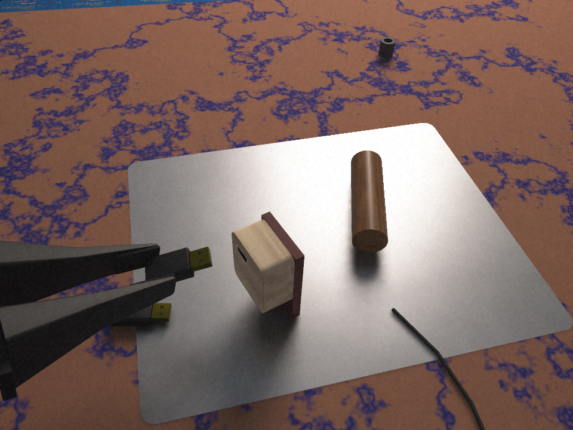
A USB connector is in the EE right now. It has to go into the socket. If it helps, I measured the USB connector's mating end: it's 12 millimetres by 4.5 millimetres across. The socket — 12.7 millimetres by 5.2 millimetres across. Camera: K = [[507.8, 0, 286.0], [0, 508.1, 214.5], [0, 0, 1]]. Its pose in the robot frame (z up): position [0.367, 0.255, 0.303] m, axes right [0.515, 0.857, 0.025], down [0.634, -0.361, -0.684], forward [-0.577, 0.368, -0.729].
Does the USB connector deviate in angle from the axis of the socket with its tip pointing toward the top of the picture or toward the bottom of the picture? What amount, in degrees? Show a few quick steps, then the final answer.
Tip at (210, 256)
30 mm back along its center line: (161, 270)
If it were straight, that would be at (162, 276)
The difference has a component of 6.7 px toward the top of the picture
At about 1.72 px/mm, that's 6.7 / 1.72 = 3.9 mm
Its back end leans asin(3.9 / 30) = 7° that way, so its tip points toward the bottom of the picture
Answer: Down, 7 degrees

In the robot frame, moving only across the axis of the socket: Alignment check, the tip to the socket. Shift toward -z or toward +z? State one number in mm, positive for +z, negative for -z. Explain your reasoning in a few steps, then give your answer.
Move toward the bottom of the picture ≈ 6.5 mm, along [0.80, 0.00, -0.60]
Move further from the camera ≈ 8.6 mm, along [-0.60, 0.00, -0.80]
z: 6.5 × -0.6 + 8.6 × -0.8 = -10.8 mm
Answer: -10.8

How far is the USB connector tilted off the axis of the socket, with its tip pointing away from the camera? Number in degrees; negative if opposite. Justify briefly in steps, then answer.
If it were straight, the USB connector would be seen about 78° from end-on
It's seen about 100° from end-on
Its back end leans 100 - 78 = 22° further from the camera, so its tip points nearer to the camera
Answer: -22

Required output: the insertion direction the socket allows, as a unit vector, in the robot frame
[0.00, 1.00, 0.00]

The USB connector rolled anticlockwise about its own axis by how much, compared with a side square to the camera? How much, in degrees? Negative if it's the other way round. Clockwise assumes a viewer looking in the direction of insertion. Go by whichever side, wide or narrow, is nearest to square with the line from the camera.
36

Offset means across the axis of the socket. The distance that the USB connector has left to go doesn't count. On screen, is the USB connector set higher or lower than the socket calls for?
higher

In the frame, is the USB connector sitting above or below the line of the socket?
Above

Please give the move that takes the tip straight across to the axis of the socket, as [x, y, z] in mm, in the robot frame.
[0.0, 0.0, -10.8]
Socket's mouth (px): (242, 254)
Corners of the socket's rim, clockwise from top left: (237, 244), (246, 258), (246, 263), (237, 250)
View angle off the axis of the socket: 75 degrees
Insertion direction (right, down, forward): [0.86, -0.36, 0.37]
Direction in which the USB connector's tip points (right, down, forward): [0.96, -0.27, -0.02]
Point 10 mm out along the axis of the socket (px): (227, 260)
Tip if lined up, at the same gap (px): (211, 267)
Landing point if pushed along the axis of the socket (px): (241, 243)
